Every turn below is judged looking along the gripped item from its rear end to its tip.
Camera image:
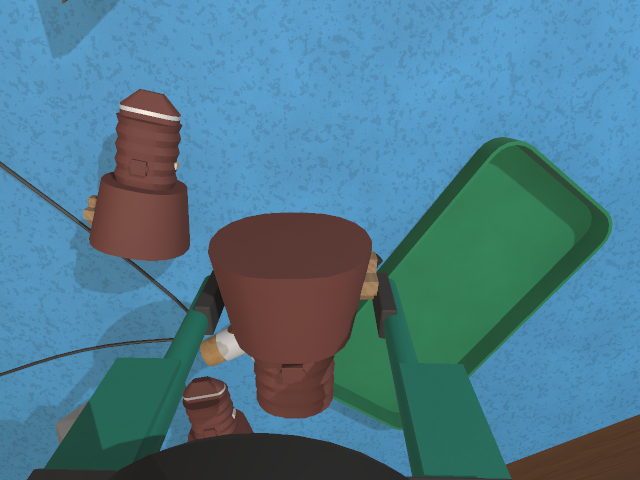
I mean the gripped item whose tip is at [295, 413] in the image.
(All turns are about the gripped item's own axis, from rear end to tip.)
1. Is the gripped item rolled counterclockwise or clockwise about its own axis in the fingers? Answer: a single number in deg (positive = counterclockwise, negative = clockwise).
2
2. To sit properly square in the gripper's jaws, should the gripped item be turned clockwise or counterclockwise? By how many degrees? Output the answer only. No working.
clockwise, 2°
